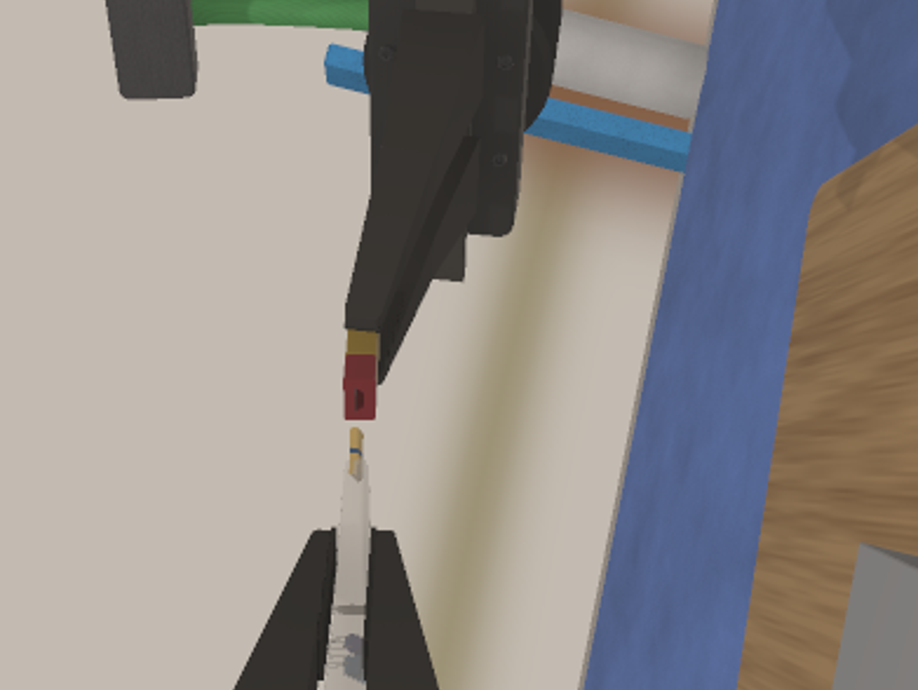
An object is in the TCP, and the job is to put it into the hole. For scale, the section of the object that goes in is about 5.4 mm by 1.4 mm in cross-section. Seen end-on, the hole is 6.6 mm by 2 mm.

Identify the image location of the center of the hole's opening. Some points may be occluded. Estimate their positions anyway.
(359,399)
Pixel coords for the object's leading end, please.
(357,430)
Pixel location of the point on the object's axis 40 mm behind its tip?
(352,641)
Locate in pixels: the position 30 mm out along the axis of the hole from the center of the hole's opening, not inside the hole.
(351,511)
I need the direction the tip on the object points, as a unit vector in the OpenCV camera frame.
[-0.01, -0.84, 0.54]
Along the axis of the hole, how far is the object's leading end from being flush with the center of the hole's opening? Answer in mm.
7.6 mm
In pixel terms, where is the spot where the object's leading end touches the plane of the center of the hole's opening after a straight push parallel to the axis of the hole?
(359,405)
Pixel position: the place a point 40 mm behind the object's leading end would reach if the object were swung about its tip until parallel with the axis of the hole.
(346,596)
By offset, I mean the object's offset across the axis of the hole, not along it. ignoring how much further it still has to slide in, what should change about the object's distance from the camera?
make it closer
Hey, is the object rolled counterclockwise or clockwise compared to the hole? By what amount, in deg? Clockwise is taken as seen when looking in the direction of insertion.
Can't tell exactly from this view: somewhere between 6° counterclockwise and 34° counterclockwise. A closer look or another angle would help.
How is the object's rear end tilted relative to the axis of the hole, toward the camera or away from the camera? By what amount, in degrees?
Away, 26°
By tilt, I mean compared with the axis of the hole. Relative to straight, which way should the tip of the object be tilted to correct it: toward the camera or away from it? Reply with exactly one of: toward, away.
away
